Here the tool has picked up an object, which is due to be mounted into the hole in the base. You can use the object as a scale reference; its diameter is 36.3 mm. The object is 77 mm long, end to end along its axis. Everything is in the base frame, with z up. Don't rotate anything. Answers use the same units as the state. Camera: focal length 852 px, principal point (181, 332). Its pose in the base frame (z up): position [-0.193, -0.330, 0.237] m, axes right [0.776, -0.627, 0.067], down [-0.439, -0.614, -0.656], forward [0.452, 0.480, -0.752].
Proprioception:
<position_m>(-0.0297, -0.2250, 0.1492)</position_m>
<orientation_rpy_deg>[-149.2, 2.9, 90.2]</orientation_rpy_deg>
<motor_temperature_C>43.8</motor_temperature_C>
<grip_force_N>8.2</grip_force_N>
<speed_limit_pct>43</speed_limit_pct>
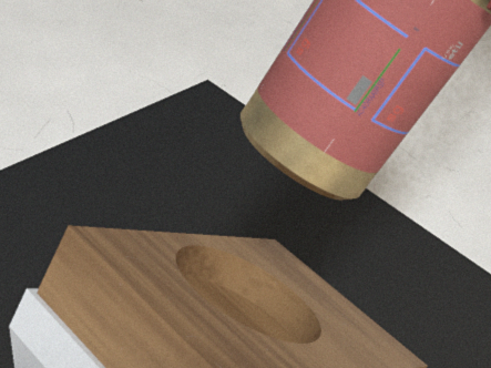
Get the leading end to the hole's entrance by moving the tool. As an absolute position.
(-0.0435, -0.2294, 0.1129)

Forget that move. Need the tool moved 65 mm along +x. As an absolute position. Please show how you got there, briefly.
Now at (-0.0297, -0.2250, 0.1492)
Move by (0.0650, 0.0000, 0.0000)
x: -0.0297 + 0.0650 = 0.0353
y: -0.2250 + 0.0000 = -0.2250
z: 0.1492 + 0.0000 = 0.1492
=> (0.0353, -0.2250, 0.1492)
